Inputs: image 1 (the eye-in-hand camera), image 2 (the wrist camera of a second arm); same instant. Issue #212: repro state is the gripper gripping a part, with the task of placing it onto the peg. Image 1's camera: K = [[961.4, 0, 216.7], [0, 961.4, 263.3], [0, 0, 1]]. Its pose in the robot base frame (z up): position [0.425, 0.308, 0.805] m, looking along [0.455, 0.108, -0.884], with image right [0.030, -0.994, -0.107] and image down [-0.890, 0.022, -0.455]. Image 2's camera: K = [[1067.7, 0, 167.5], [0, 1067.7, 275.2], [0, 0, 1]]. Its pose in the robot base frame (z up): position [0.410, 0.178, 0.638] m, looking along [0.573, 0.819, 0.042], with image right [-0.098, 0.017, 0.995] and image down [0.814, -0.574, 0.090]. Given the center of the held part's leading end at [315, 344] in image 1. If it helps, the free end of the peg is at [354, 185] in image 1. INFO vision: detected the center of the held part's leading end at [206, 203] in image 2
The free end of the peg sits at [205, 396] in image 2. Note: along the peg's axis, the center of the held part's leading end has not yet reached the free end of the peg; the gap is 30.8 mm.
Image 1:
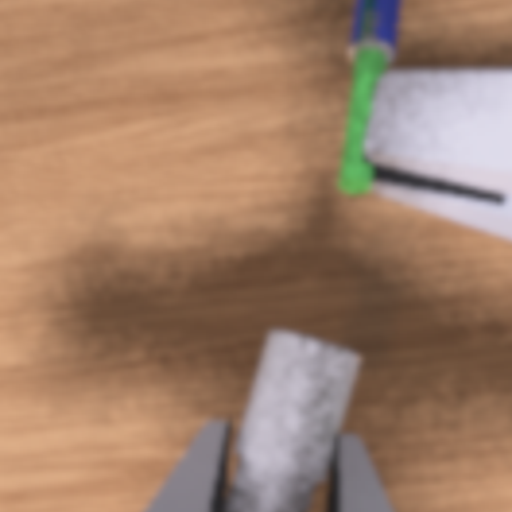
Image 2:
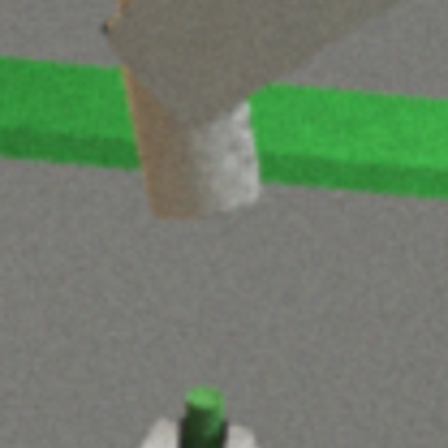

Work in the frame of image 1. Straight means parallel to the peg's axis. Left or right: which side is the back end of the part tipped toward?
Left
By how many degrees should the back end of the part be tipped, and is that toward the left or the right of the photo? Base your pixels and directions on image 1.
8°, toward the right.
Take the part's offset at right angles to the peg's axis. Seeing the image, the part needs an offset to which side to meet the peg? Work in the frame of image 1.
The right
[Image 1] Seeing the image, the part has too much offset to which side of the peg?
The left
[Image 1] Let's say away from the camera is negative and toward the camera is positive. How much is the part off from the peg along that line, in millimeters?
-2.2 mm
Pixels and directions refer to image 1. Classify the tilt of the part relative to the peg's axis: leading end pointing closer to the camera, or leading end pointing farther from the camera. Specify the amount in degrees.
Closer, 15 degrees
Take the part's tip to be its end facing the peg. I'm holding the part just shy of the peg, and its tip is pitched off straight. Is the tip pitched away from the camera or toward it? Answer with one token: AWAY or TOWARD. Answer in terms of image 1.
TOWARD
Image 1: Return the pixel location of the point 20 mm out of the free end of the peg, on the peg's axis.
[341, 285]
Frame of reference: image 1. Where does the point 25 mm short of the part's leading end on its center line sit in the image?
[273, 484]
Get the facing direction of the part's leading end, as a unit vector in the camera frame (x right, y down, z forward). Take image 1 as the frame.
[0.29, -0.95, 0.13]
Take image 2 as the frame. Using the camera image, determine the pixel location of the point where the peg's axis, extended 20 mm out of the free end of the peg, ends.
[215, 280]
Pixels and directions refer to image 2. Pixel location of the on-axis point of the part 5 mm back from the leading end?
[200, 169]
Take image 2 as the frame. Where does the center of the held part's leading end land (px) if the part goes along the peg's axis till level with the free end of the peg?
[192, 384]
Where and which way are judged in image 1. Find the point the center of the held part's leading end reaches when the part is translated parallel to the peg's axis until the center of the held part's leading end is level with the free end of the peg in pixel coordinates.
[336, 189]
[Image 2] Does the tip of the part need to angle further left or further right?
Further left
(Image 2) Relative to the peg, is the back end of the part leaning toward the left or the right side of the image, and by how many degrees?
Toward the left side, 14 degrees
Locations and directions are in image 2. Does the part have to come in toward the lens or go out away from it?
in
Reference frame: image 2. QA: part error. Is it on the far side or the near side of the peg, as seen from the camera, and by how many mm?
Far side, 3.1 mm
